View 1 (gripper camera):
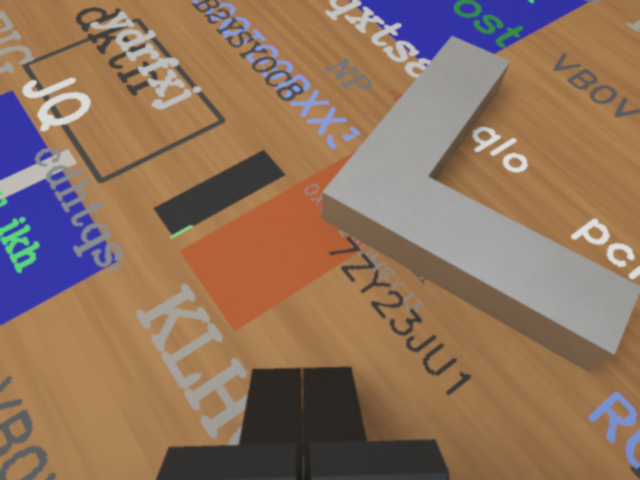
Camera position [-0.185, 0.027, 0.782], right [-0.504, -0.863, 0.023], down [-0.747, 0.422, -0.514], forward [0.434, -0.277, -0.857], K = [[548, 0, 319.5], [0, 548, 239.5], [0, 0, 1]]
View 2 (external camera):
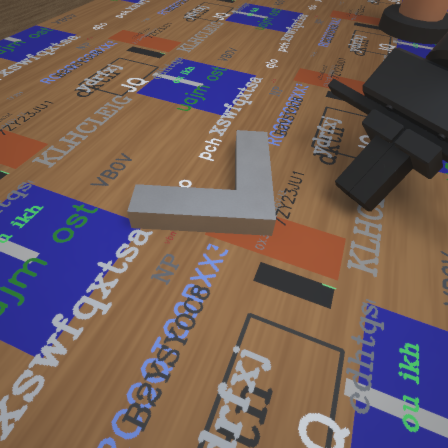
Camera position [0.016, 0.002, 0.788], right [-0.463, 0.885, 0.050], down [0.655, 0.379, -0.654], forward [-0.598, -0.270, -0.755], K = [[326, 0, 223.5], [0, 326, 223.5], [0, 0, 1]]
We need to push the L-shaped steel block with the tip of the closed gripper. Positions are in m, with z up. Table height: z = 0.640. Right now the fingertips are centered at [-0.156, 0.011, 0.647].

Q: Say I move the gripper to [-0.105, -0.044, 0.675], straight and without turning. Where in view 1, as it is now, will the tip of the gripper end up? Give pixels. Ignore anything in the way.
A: [389, 108]

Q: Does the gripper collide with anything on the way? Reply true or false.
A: false
